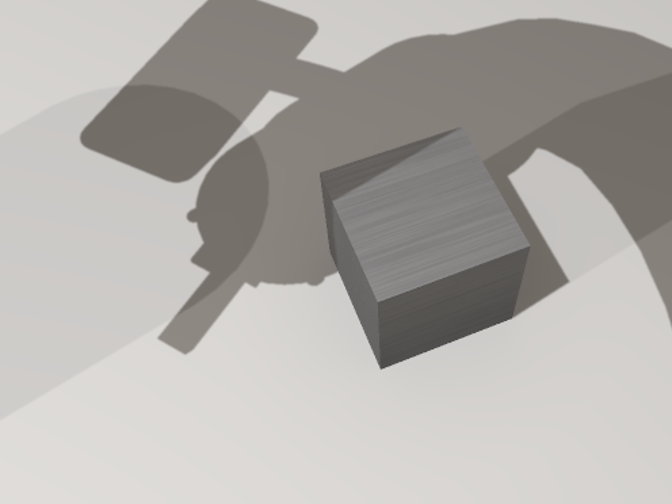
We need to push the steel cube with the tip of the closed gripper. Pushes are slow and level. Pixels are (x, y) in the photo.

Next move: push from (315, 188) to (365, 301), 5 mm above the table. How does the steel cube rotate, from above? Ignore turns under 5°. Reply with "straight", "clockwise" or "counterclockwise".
counterclockwise
